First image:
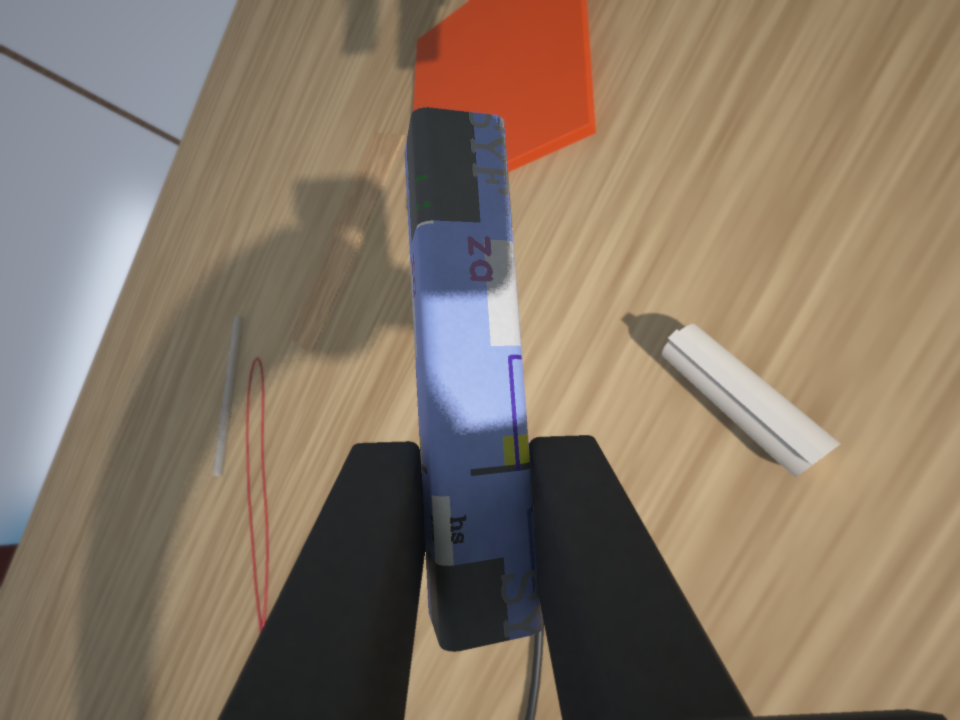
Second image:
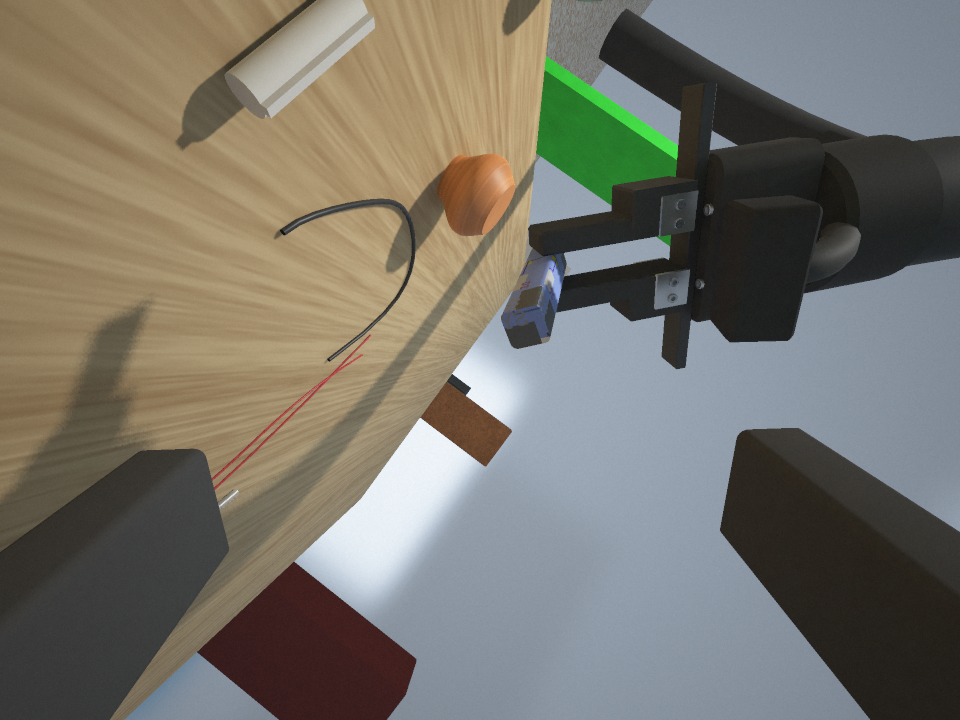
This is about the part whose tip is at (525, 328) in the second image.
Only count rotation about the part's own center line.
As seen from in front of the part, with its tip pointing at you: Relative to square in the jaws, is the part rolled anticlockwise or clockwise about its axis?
anticlockwise
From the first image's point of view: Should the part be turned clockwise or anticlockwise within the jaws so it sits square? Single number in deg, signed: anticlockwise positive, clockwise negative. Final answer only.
+14
